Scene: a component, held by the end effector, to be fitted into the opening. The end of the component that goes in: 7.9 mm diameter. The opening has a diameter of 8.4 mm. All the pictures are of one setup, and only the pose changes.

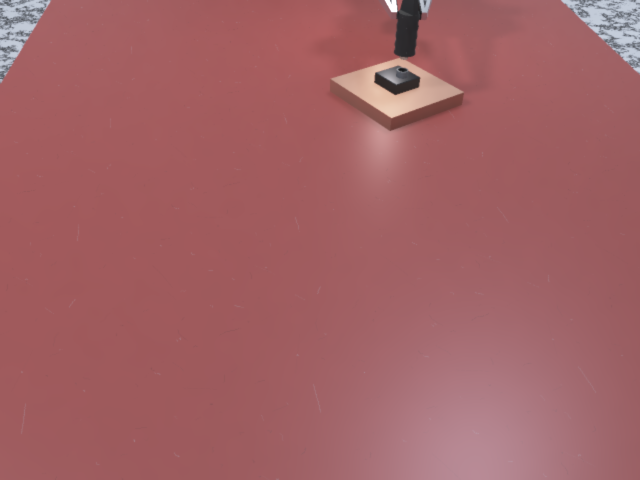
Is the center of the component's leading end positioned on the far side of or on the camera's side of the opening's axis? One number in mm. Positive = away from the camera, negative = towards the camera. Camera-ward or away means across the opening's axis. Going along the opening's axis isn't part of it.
0.0
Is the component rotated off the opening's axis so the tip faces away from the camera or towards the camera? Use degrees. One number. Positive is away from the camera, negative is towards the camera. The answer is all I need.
0
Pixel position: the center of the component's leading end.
[403, 58]
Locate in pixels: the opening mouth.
[402, 69]
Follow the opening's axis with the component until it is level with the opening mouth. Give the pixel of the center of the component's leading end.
[402, 69]

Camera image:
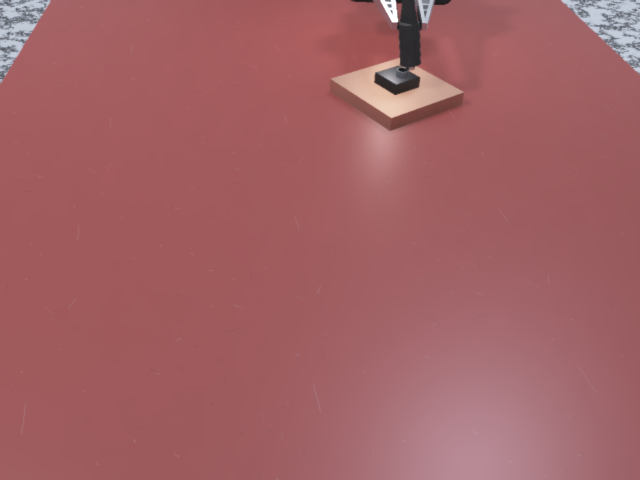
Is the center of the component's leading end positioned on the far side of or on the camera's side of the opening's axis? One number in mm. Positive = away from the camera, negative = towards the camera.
1.2
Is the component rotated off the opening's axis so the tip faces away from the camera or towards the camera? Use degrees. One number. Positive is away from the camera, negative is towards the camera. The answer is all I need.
-5
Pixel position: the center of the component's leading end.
[410, 69]
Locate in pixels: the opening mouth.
[402, 69]
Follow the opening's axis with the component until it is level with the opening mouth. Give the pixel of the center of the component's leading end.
[410, 70]

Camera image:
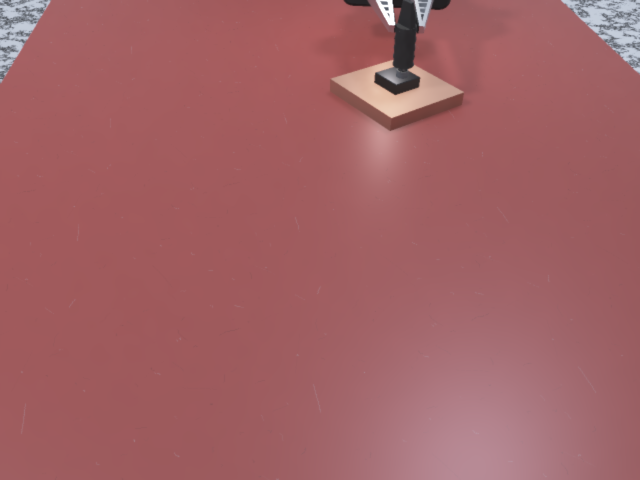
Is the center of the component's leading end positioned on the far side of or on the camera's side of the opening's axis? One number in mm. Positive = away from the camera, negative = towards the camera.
0.0
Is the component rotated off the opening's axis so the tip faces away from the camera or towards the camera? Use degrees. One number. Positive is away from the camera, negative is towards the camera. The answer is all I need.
3
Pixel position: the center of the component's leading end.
[402, 69]
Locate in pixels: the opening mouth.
[402, 69]
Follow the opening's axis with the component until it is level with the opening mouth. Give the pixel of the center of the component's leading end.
[402, 69]

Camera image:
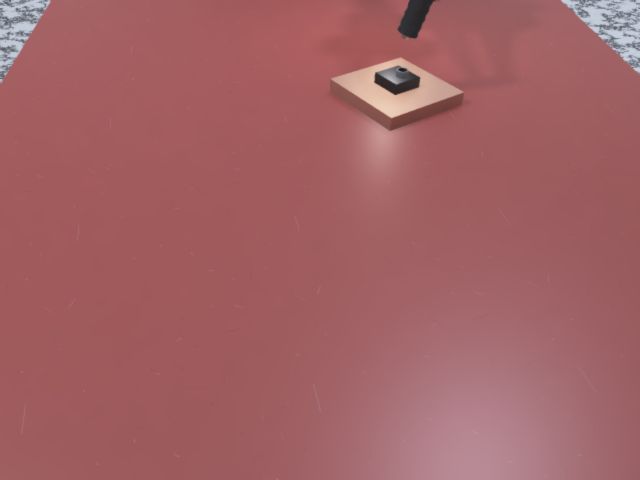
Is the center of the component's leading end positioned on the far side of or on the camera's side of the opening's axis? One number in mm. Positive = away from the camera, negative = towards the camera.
8.5
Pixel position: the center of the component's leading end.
[405, 38]
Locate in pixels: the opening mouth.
[402, 69]
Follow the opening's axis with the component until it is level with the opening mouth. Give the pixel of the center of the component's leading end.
[402, 65]

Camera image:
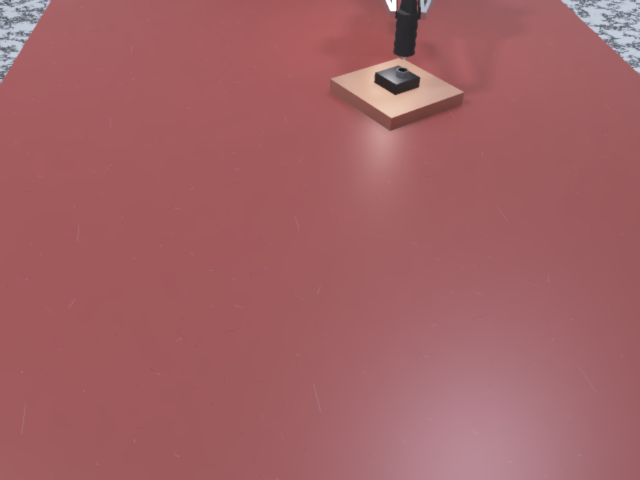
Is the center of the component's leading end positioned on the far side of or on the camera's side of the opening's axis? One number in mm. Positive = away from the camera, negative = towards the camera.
-1.8
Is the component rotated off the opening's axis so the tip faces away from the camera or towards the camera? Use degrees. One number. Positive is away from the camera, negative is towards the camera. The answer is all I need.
0
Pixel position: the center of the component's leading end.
[403, 57]
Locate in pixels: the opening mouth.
[402, 69]
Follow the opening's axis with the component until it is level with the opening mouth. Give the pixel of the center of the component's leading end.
[402, 70]

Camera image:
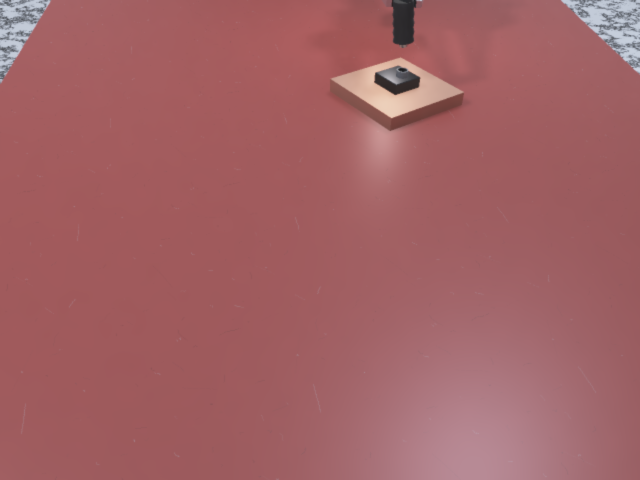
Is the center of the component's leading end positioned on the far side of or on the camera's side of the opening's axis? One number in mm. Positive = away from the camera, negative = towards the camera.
16.9
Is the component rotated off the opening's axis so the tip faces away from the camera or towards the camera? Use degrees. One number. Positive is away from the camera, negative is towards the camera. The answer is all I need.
0
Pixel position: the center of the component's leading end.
[403, 46]
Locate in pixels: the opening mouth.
[402, 69]
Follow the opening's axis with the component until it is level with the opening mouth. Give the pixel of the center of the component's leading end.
[401, 62]
